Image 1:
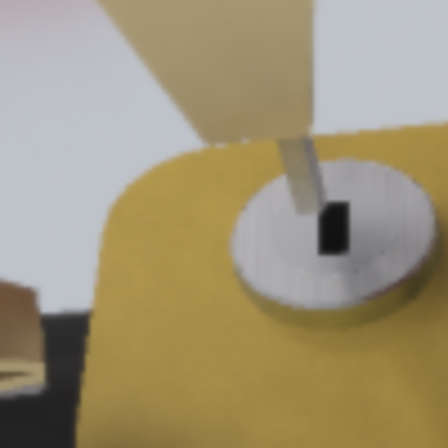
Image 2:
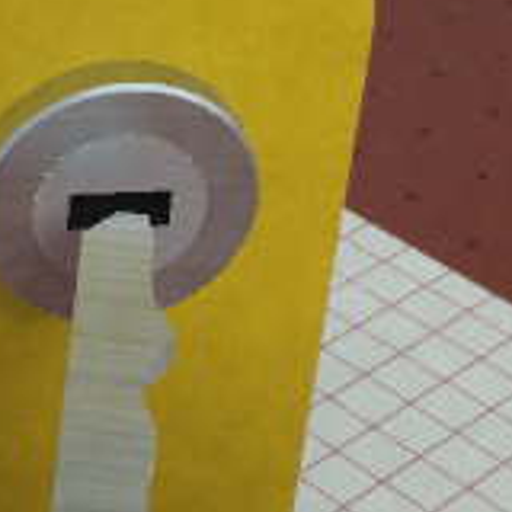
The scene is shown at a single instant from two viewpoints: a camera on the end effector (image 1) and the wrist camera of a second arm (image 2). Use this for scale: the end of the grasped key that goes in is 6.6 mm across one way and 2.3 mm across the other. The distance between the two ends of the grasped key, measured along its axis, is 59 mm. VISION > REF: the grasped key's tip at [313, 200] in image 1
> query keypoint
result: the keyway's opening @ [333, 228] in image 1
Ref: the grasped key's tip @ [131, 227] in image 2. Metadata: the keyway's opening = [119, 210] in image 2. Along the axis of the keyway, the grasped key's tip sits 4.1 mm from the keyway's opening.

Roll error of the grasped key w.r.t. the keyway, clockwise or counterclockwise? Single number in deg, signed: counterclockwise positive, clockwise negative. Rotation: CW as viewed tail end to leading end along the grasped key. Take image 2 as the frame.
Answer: -1

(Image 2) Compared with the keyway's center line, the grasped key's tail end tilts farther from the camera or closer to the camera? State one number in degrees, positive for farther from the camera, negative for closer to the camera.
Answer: -5

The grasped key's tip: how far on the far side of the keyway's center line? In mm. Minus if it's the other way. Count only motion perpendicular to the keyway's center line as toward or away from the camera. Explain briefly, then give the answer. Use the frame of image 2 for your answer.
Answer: Image 2: leading end at [131, 227], keyway at [119, 210]
Image 1: leading end at [313, 200], keyway at [333, 228]
Let g be the gap along the axis, d the offset away from image 2's camera, and s the offset to the right in image 2
s ≈ 0.4 mm
In image 2 it looks 1.4 mm out along the axis: 0.6 g + 0.8 d = 1.4
In image 1 it looks -1.4 mm across the axis (right is positive): 0.97 d - 0.23 s = -1.4
Solving: g = 4.1 mm, d = -1.3 mm
=> -1.3

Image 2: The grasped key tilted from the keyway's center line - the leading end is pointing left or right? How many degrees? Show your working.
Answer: Leading end at [131, 227]
20 mm back along its center line: [117, 412]
If it were straight, that would be at [198, 415]
The difference has a component of 75.8 px left
At about 16.47 px/mm, that's 75.8 / 16.47 = 4.6 mm
Its tail end leans asin(4.6 / 20) = 13° that way, so its leading end points right
=> Right, 13 degrees
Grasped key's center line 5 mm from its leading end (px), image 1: [305, 173]
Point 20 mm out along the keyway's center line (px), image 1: [304, 73]
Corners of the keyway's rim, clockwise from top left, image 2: [69, 194], [172, 189], [168, 225], [66, 229]
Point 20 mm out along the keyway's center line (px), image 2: [183, 390]
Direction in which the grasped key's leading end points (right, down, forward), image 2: [0.13, -0.51, 0.85]
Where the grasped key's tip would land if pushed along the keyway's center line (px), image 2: [119, 193]
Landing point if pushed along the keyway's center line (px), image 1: [319, 230]
